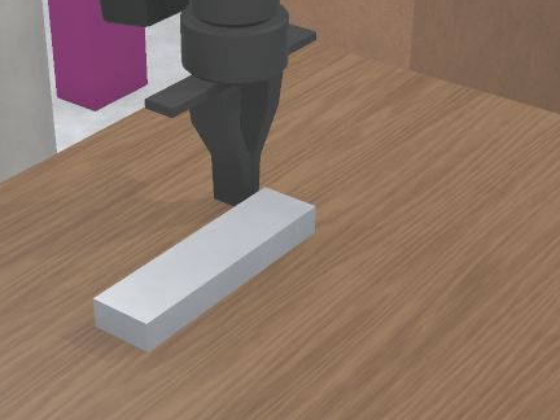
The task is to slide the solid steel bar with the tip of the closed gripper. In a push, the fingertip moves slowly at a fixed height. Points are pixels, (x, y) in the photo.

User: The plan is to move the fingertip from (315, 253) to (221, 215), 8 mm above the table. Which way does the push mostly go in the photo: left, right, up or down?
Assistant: left

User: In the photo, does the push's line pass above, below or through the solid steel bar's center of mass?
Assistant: Above it

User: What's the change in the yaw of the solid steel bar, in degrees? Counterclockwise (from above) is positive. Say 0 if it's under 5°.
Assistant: 38
